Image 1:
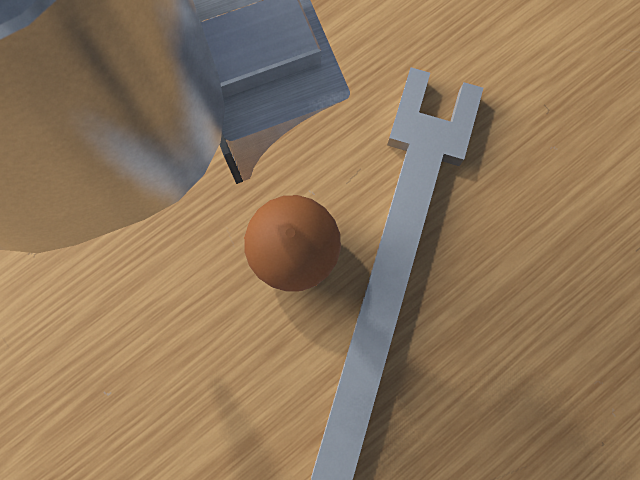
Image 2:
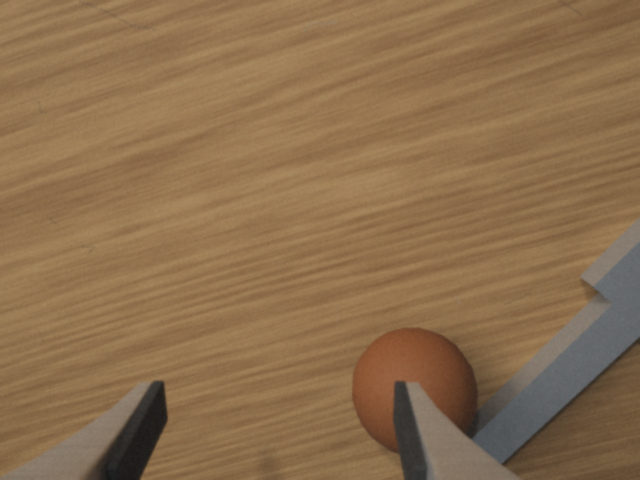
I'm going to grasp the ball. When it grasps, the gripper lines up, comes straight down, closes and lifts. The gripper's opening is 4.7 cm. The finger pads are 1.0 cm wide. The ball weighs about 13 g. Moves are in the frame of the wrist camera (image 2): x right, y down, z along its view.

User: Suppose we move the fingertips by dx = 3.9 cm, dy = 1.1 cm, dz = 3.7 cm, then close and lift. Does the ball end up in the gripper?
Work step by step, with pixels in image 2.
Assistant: Open fingertips: [346, 399] and [515, 399]
Their height above the table: 2.0 cm
Way in: clear.
The fingers overlap it by 1.5 cm from their tips.
Width at the pads: 3.3 cm
Once gripped, the pads press on it about 10° from head-on.
Weight: about 13 g
Center of mass: [413, 390], 0.1 cm horizontally from the middle of where it's gripped
The pads can hold that.
Answer: Yes.
